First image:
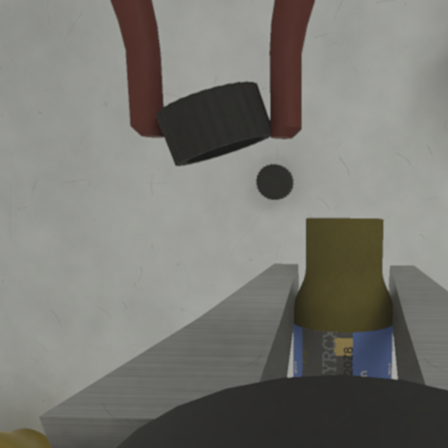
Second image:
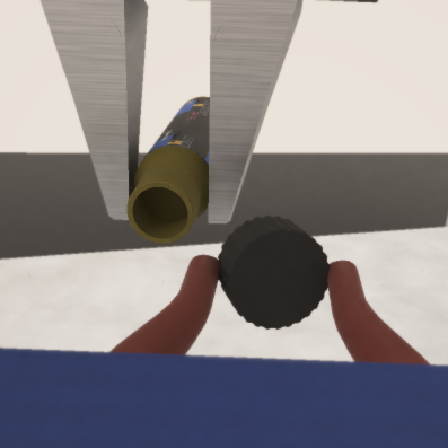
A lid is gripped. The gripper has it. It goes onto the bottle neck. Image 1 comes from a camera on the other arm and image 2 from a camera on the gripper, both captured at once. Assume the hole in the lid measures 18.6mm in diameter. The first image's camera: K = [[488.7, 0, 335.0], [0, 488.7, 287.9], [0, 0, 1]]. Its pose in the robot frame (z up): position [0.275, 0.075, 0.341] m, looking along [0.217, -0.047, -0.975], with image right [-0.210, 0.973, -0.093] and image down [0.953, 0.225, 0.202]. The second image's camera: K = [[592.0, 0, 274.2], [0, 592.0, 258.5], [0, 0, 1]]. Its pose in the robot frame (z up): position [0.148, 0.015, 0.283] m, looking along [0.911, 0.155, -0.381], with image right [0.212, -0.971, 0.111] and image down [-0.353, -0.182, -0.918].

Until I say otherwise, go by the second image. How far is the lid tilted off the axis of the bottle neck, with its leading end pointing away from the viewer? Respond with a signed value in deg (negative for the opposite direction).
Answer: 11
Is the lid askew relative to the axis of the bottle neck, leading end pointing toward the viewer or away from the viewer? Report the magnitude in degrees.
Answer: 11 deg away
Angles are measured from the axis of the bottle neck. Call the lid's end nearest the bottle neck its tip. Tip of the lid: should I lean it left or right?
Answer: Right.
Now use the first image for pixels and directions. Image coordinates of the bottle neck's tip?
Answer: [344, 218]
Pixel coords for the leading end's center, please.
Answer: [225, 150]
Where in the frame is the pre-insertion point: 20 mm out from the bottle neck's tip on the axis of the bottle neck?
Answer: [346, 124]
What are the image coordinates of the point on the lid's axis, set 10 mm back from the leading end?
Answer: [209, 106]
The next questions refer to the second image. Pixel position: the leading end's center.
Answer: [265, 263]
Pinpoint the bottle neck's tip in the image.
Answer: [160, 213]
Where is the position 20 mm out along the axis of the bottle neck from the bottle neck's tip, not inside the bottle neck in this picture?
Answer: [143, 246]
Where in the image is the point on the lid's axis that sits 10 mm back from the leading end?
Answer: [278, 278]
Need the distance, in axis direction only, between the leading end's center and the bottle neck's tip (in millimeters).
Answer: 15.1
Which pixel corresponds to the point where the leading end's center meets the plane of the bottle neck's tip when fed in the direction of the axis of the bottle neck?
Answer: [267, 237]
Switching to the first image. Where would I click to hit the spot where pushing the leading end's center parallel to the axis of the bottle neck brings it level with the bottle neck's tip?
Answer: [226, 216]
